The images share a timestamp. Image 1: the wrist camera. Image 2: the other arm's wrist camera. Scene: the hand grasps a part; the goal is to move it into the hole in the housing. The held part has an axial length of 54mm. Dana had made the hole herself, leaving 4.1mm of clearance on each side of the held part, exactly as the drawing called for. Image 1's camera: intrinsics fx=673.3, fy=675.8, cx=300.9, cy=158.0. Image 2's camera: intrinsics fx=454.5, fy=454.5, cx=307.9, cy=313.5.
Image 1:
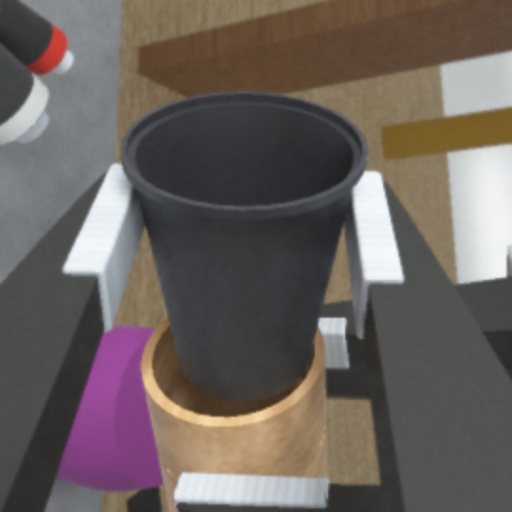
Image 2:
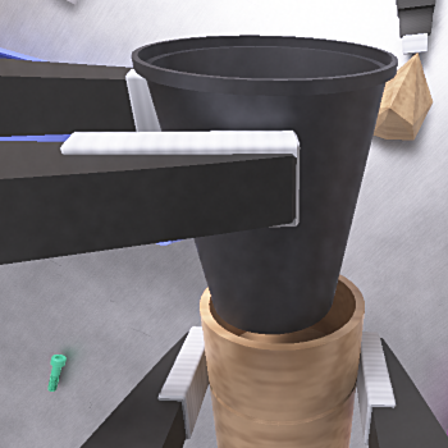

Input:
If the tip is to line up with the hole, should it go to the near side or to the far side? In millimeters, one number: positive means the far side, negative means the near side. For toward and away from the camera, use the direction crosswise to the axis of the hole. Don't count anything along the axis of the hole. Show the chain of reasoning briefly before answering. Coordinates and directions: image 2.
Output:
Image 2: tip at (273, 295), hole at (283, 299)
Image 1: tip at (245, 348), hole at (233, 350)
Let g be the gap along the axis, d the offset away from image 2's camera, and s the offset to the right in image 2
s ≈ -2.5 mm
In image 2 it looks 0.9 mm out along the axis: 0.85 g + 0.53 d + 0.01 s = 0.9
In image 1 it looks 2.6 mm across the axis (right is positive): -0.98 d + 0.22 s = 2.6
Solving: g = 3.1 mm, d = -3.2 mm
Answer: 3.2

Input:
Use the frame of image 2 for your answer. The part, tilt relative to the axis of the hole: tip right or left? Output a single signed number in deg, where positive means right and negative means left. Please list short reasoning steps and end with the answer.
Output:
Tip at (273, 295)
50 mm back along its center line: (268, 76)
If it were straight, that would be at (268, 73)
The difference has a component of 0.6 px left
At about 5.32 px/mm, that's 0.6 / 5.32 = 0.1 mm
Its back end leans asin(0.1 / 50) = 0° that way
Answer: 0

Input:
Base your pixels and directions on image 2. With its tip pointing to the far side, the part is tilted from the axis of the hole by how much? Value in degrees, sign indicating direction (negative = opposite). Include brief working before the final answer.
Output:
Tip at (273, 295)
50 mm back along its center line: (268, 76)
If it were straight, that would be at (268, 73)
The difference has a component of 2.4 px to the near side
At about 0.64 px/mm, that's 2.4 / 0.64 = 3.8 mm
Its back end leans asin(3.8 / 50) = 4° that way, so its tip points to the far side
Answer: 4
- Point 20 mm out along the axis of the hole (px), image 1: (226, 284)
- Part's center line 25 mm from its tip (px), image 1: (245, 262)
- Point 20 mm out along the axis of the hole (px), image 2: (282, 228)
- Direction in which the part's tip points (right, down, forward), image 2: [-0.03, 0.79, 0.62]
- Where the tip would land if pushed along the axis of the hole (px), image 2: (273, 306)
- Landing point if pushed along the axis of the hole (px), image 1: (246, 358)
